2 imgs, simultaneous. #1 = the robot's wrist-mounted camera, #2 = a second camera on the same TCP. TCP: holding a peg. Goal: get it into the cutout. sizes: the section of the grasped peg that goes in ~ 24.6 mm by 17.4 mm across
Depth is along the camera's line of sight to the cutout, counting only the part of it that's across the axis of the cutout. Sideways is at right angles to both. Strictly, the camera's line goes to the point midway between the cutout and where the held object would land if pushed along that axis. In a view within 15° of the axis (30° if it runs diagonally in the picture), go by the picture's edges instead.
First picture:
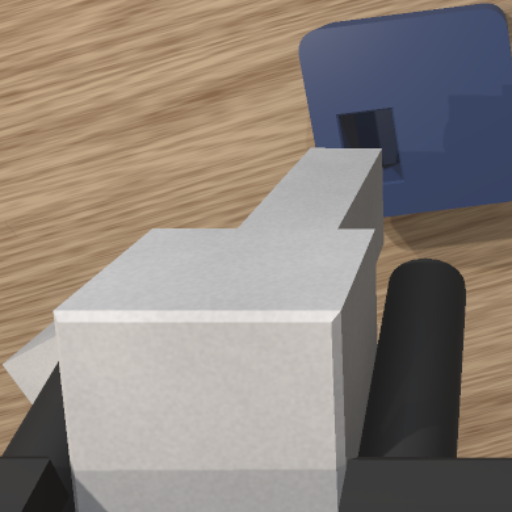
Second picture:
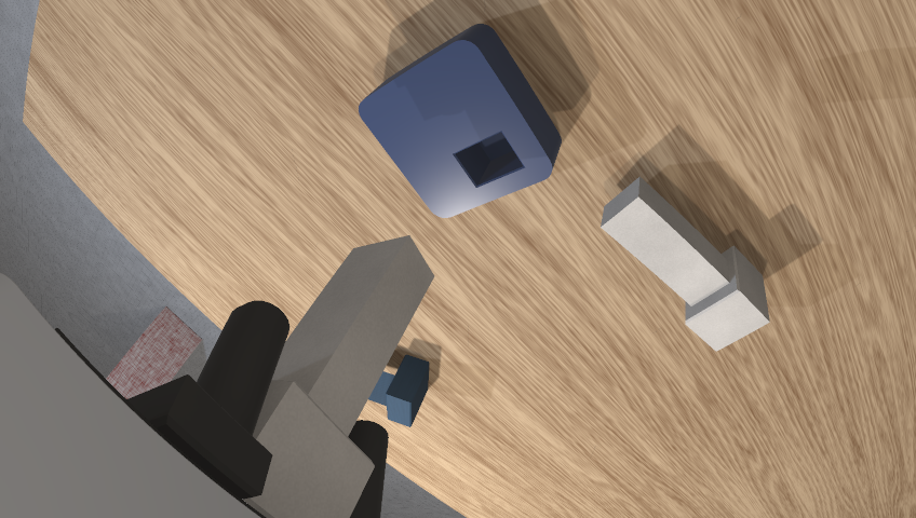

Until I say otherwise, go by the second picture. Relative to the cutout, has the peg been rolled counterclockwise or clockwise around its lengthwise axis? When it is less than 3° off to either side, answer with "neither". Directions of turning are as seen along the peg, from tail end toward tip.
clockwise

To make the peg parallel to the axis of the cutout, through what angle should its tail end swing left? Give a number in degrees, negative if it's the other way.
-1
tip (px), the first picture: [347, 196]
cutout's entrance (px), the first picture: [370, 148]
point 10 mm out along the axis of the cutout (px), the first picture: [365, 156]
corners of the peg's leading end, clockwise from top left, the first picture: [310, 147], [381, 148], [383, 243], [314, 243]
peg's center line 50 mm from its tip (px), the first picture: [296, 284]
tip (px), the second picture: [393, 261]
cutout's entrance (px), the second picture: [488, 160]
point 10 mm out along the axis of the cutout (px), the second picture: [482, 171]
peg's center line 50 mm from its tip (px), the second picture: [321, 375]
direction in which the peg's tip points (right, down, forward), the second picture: [0.32, -0.63, 0.71]
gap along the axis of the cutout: 77.4 mm
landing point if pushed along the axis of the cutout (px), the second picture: [463, 151]
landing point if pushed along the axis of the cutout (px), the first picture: [392, 124]
